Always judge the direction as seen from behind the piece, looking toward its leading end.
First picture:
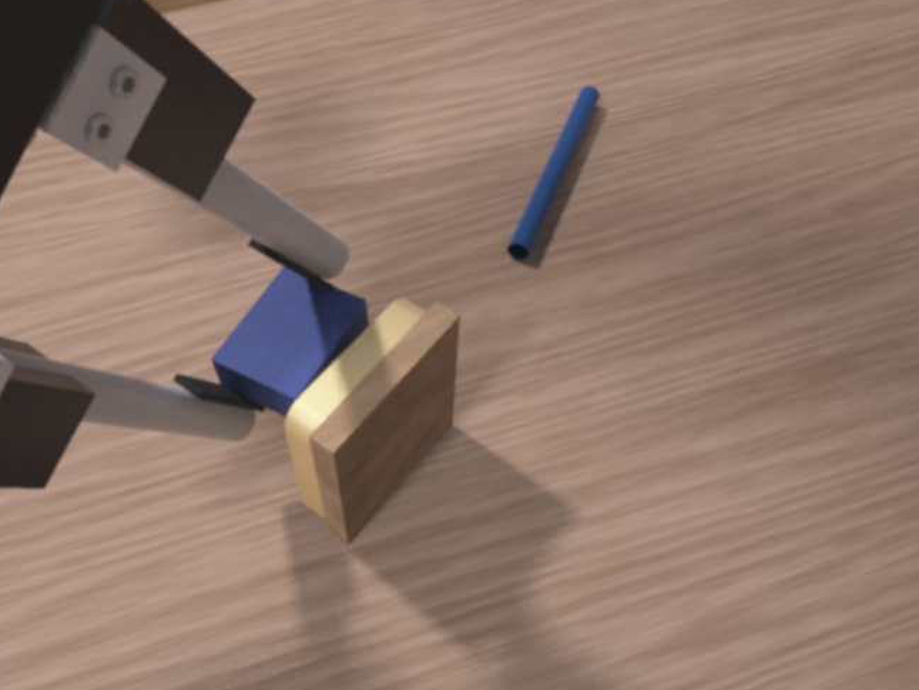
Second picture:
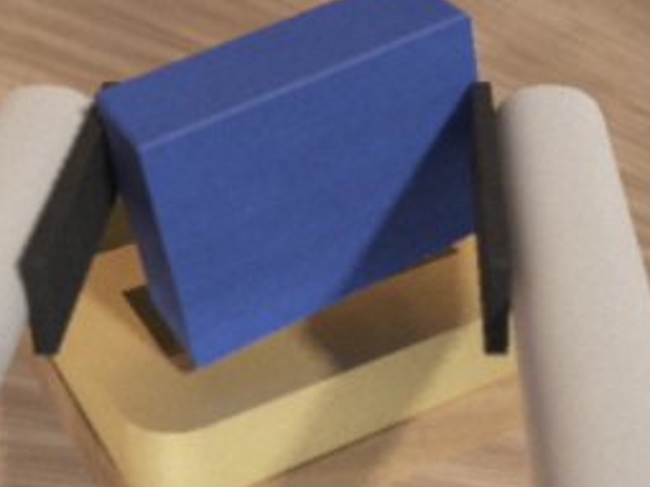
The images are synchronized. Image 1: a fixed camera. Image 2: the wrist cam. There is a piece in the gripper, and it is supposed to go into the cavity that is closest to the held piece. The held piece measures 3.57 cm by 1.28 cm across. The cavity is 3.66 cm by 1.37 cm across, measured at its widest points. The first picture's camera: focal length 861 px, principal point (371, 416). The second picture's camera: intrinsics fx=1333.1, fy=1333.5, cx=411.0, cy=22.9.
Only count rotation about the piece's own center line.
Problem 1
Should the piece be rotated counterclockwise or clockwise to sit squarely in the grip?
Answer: Clockwise
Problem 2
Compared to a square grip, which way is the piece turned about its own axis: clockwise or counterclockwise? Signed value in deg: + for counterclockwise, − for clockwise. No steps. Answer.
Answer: 31
